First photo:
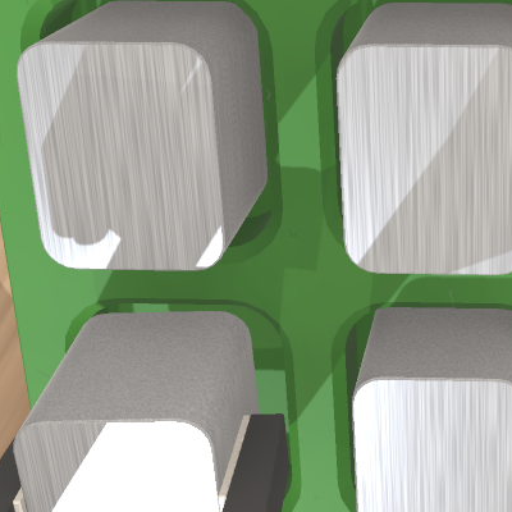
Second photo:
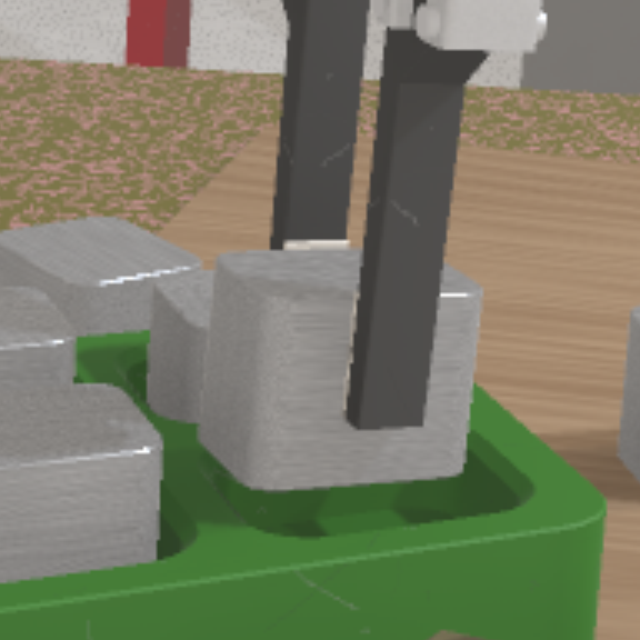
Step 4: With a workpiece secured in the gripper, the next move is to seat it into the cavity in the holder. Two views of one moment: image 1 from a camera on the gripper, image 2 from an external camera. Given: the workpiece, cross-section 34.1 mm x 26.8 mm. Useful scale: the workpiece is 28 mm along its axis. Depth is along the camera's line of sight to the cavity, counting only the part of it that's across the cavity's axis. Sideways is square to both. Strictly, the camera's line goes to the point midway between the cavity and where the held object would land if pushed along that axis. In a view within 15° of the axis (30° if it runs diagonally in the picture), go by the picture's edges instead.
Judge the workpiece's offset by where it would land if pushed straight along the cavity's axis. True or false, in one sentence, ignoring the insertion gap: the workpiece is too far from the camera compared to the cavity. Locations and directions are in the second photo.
False, it is not too far from the camera.

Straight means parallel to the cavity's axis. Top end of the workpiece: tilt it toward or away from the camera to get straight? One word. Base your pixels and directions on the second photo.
toward

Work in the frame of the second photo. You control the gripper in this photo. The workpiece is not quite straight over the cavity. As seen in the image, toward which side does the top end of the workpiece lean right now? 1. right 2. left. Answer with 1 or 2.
1

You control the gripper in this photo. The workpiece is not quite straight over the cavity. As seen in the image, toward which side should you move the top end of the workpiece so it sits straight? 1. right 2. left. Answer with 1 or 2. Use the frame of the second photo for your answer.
2

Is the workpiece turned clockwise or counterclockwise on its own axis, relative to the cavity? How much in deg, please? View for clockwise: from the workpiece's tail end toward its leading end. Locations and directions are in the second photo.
counterclockwise, 1°
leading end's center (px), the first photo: (176, 401)
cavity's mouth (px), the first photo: (185, 418)
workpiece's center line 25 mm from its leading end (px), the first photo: (131, 508)
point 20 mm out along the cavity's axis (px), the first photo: (146, 494)
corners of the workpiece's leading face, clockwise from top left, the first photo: (76, 312), (248, 309), (268, 483), (108, 487)
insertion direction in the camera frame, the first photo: [0.03, -0.33, 0.94]
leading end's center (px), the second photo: (331, 455)
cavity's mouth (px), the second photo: (366, 475)
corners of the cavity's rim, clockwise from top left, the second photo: (196, 449), (450, 419), (539, 501), (271, 538)
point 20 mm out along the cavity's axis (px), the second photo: (376, 348)
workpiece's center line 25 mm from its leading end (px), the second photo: (347, 291)
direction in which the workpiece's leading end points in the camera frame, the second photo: [-0.12, 0.99, 0.11]
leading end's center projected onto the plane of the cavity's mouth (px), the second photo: (329, 479)
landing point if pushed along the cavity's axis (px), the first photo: (183, 388)

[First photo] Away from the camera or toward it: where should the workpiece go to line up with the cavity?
Away from it

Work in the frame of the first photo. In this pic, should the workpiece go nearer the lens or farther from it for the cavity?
Farther
